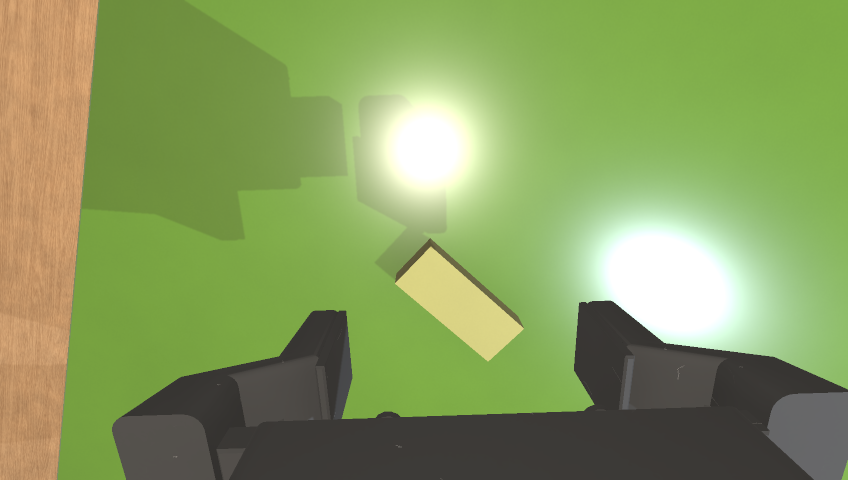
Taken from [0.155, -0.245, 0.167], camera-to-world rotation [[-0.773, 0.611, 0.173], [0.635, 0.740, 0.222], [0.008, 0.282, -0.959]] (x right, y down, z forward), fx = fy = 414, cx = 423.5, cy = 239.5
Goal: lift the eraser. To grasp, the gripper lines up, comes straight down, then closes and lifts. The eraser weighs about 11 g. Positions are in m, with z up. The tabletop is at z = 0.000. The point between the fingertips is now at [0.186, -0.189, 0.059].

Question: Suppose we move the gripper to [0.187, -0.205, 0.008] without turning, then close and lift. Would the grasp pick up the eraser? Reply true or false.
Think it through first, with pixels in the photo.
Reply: Open fingertips: [340, 253] and [504, 247]
Their height above the table: 0.008 m
Way in: clear.
The fingers overlap it by 0.004 m from their tips.
They meet a corner or a slope.
That's too steep for friction to hold.
Answer: false

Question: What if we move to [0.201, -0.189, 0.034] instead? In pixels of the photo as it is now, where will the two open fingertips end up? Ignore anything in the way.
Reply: [329, 331] and [514, 325]

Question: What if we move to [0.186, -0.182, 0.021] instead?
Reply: [378, 305] and [550, 299]

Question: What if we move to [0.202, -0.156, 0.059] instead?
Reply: [380, 444] and [588, 437]
